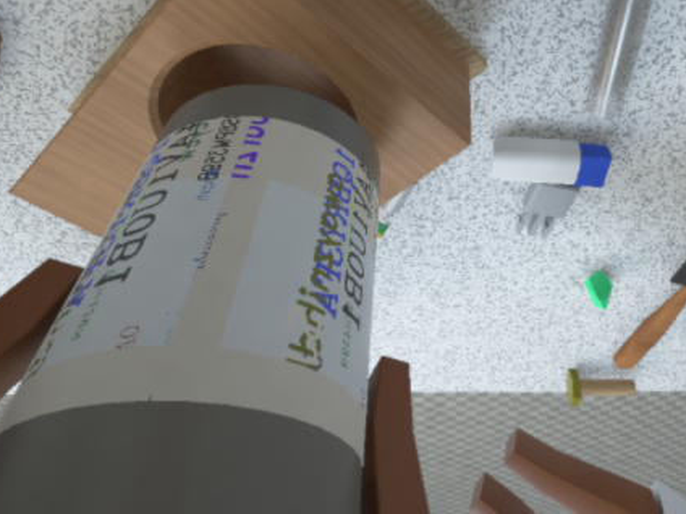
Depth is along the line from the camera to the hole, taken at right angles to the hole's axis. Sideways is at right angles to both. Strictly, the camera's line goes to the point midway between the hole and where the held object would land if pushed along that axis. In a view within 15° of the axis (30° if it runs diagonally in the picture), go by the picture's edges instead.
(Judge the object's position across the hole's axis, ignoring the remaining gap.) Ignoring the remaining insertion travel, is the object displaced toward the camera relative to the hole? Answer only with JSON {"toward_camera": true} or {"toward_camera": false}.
{"toward_camera": true}
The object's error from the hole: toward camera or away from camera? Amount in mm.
Toward camera, 5.7 mm.
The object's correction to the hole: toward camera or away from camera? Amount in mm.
Away from camera, 5.7 mm.
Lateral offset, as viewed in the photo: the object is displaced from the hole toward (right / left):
Right
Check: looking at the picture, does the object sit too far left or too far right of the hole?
Too far right
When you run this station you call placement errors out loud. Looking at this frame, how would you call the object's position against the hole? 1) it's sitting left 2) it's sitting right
2
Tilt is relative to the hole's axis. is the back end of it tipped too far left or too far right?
right
